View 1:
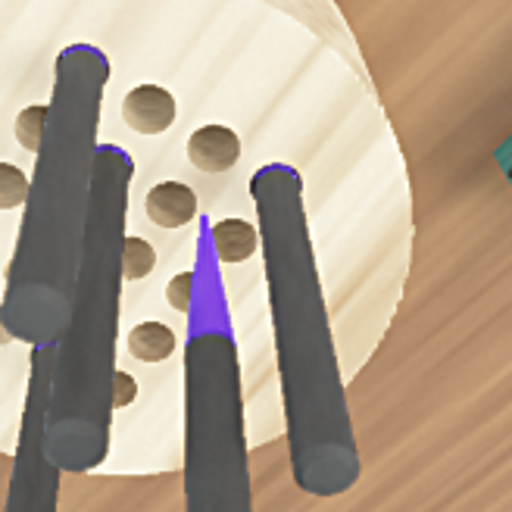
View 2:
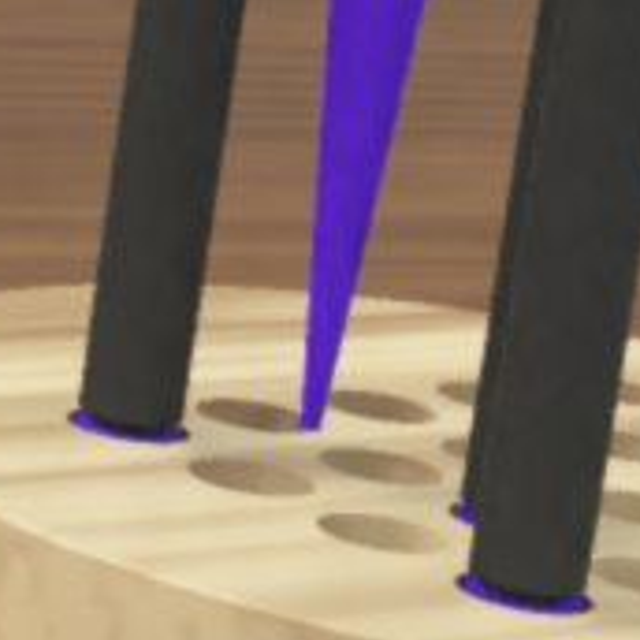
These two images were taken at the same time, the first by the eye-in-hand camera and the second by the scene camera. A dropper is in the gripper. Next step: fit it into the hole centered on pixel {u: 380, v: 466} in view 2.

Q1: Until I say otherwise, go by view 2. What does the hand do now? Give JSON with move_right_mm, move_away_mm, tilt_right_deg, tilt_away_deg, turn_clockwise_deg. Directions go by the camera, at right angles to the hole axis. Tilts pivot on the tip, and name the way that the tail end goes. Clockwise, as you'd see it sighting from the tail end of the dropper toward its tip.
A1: {"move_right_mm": 5.0, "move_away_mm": -2.5, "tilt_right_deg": 0, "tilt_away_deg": 0, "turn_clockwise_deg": 0}
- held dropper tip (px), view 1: [204, 217]
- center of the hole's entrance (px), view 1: [170, 204]
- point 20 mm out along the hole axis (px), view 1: [170, 272]
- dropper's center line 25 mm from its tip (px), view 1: [208, 306]
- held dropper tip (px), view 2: [309, 428]
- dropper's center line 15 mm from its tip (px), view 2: [343, 217]
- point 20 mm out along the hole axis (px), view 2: [425, 181]
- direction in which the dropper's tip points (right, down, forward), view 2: [-0.11, 0.98, 0.18]
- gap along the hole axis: 1 mm
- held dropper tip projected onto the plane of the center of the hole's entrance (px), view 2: [307, 444]
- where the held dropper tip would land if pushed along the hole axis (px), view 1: [204, 213]
